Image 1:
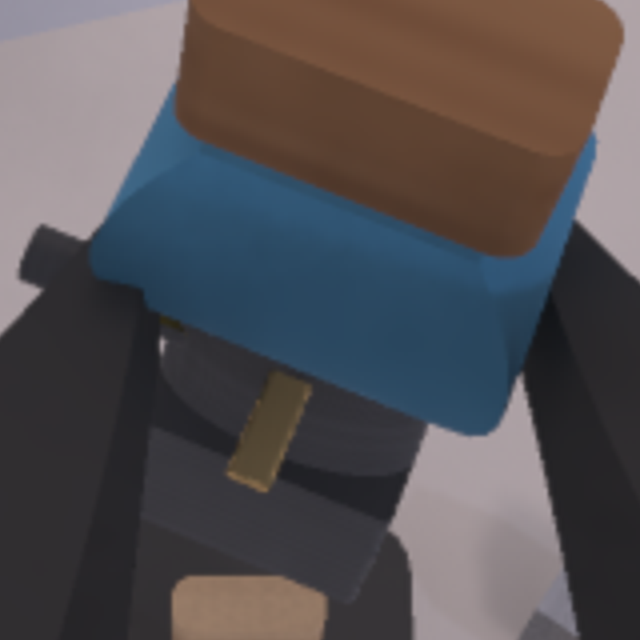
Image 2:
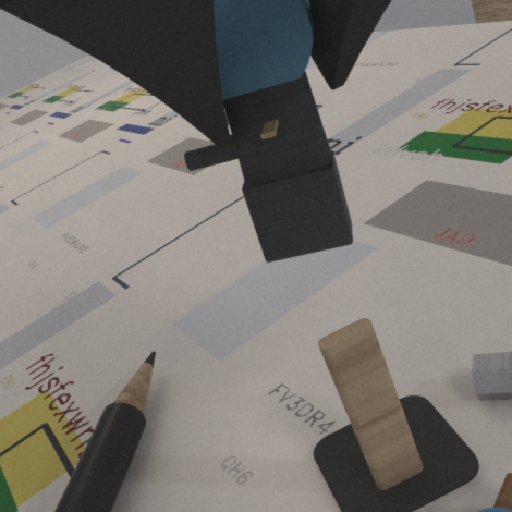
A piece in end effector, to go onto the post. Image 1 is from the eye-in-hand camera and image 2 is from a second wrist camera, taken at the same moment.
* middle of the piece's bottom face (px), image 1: (259, 498)
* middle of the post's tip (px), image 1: (249, 604)
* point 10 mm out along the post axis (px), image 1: (253, 564)
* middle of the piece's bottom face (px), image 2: (309, 243)
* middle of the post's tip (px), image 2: (344, 333)
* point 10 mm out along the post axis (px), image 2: (331, 298)
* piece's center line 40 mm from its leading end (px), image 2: (253, 52)
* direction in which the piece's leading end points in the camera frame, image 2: [0.29, 0.84, 0.45]
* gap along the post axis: 24.5 mm
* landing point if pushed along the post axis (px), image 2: (344, 333)
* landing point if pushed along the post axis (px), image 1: (249, 603)
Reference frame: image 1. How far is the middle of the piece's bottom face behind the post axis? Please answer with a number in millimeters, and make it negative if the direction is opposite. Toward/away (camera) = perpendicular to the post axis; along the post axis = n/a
0.0
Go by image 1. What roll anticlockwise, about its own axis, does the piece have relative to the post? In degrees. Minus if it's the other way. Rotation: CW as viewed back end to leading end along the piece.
-21.3
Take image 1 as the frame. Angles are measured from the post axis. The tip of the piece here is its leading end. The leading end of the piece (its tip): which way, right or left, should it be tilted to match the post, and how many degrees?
Right, 4.3°
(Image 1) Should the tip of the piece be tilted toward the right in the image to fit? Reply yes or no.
yes
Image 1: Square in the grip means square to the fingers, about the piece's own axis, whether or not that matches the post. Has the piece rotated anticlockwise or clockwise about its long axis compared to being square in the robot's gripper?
clockwise
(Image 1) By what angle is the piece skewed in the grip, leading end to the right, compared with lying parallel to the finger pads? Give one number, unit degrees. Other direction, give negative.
-7.0
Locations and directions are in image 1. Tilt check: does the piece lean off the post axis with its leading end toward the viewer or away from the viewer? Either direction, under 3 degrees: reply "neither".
neither
